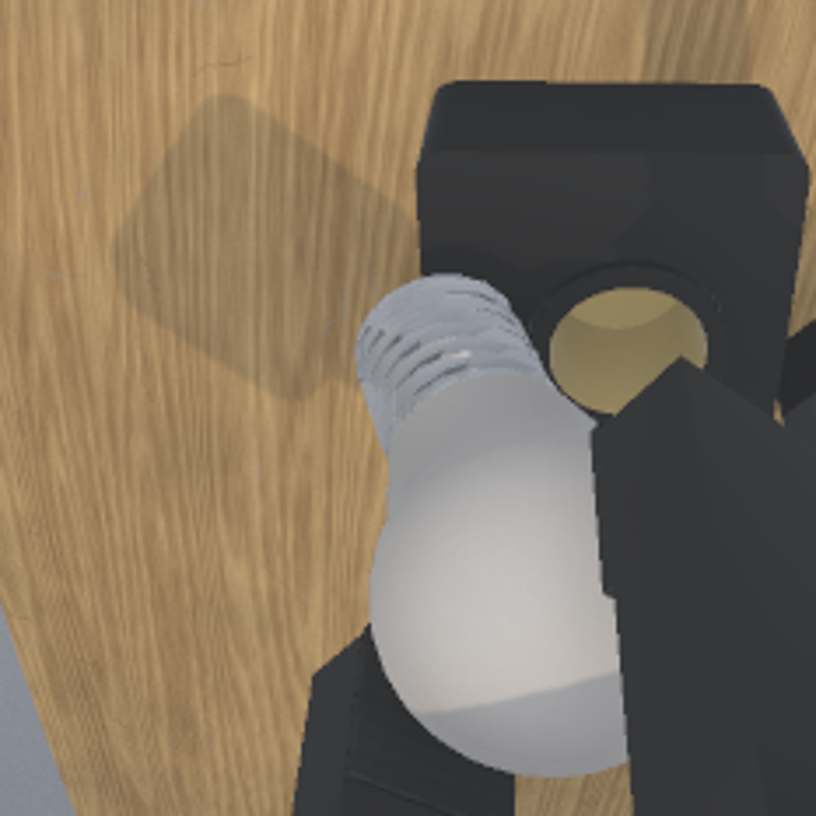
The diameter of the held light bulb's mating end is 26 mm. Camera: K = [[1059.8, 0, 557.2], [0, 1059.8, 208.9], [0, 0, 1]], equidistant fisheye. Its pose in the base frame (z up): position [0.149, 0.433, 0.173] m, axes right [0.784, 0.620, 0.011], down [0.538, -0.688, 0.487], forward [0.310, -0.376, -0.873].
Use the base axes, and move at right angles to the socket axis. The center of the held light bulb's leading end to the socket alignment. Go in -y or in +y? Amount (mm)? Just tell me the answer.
10 mm +y
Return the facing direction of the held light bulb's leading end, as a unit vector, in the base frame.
[-0.26, -0.20, -0.94]
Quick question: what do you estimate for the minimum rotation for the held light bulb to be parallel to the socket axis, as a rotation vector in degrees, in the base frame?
[12, -15, 0]
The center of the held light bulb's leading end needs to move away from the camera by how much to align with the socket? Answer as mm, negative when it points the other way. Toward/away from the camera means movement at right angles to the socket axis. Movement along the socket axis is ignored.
10
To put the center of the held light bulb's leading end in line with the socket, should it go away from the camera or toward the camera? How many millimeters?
10 mm away
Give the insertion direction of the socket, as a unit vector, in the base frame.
[0.00, 0.00, -1.00]
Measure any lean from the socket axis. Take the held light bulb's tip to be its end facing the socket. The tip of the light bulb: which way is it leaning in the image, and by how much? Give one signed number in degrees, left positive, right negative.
19°
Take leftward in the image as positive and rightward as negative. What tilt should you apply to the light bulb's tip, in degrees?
-19°
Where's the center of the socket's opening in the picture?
[628, 354]
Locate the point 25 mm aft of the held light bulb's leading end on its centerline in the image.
[480, 445]
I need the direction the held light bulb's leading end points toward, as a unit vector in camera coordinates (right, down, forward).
[-0.34, -0.46, 0.82]
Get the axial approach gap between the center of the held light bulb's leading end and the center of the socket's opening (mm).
11
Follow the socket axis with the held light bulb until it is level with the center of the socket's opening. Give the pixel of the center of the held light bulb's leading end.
[440, 300]
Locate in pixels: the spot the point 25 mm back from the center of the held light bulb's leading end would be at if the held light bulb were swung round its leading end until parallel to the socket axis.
[418, 451]
